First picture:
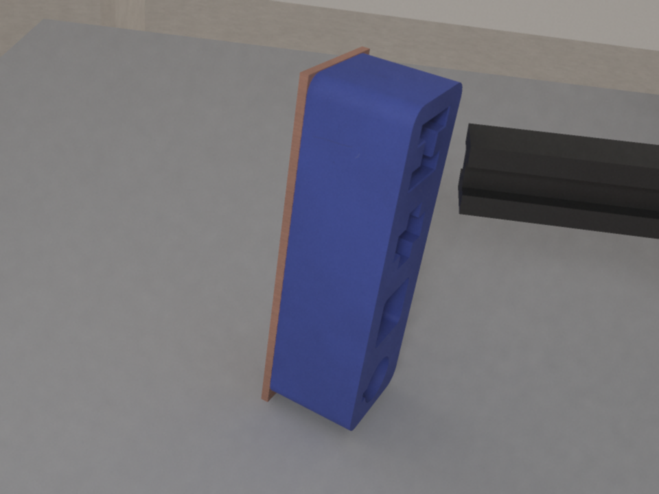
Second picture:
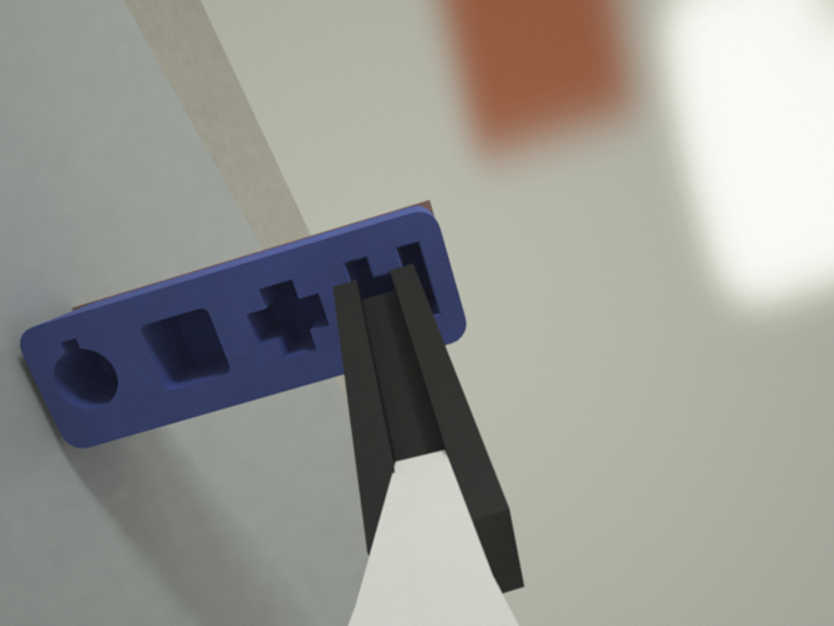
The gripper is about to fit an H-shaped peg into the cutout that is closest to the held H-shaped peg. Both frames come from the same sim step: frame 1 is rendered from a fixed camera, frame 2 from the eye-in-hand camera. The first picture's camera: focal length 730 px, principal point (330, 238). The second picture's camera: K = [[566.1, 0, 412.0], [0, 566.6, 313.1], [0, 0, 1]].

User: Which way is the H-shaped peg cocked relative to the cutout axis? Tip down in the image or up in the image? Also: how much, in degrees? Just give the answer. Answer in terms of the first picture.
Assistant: 12° down

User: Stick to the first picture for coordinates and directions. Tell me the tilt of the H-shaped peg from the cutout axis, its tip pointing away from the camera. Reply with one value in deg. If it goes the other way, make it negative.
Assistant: -18

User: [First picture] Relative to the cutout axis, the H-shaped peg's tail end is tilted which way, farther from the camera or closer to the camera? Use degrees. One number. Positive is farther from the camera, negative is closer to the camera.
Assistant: 18

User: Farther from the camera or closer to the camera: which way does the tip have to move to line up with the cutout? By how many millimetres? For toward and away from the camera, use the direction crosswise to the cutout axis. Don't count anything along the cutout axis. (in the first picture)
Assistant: 5 mm closer

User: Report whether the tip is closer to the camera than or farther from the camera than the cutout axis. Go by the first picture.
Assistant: Farther
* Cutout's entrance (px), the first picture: (429, 149)
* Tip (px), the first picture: (463, 167)
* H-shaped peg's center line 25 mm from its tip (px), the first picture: (522, 174)
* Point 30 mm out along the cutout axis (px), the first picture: (494, 171)
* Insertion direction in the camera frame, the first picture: [-0.86, -0.36, 0.36]
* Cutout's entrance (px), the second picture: (392, 289)
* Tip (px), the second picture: (383, 308)
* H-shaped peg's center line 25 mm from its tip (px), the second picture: (393, 347)
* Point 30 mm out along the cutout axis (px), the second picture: (390, 305)
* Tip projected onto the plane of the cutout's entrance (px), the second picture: (384, 299)
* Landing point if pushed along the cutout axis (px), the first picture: (430, 156)

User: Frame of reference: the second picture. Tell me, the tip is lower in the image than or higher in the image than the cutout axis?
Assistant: Lower

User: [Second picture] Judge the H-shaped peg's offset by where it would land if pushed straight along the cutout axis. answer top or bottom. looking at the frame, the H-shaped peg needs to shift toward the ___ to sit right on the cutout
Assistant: top

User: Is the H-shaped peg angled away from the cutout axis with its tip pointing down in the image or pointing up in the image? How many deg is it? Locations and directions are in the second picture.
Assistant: 19° up

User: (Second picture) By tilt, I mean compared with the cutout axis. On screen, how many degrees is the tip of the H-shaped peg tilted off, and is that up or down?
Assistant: 19°, up
